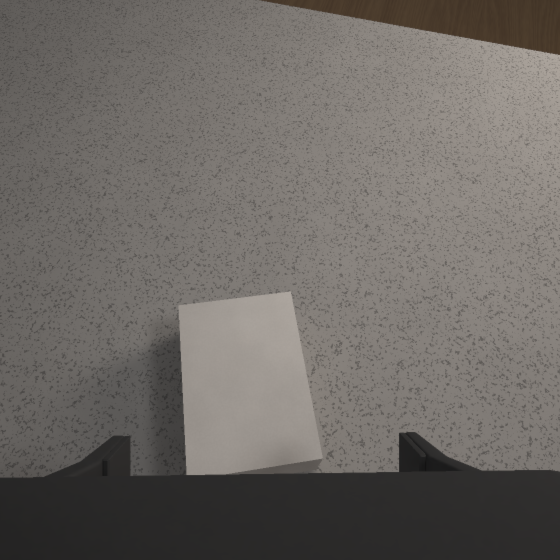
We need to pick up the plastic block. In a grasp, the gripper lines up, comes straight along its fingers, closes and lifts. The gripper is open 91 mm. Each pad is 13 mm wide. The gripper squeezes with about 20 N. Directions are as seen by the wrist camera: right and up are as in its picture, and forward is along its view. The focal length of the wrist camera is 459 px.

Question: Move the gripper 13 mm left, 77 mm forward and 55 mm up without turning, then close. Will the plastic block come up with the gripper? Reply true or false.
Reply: false

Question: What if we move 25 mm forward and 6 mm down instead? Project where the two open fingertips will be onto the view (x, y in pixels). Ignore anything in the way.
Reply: (151, 445) and (382, 442)

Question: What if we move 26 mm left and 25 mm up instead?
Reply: (54, 381) and (323, 379)

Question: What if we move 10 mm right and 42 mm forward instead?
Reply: (186, 417) and (396, 415)

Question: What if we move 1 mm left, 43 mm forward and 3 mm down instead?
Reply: (162, 424) and (371, 421)

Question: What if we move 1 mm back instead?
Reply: (129, 457) and (399, 453)

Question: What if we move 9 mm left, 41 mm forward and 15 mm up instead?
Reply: (141, 383) and (352, 381)

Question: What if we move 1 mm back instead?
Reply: (130, 456) and (399, 452)
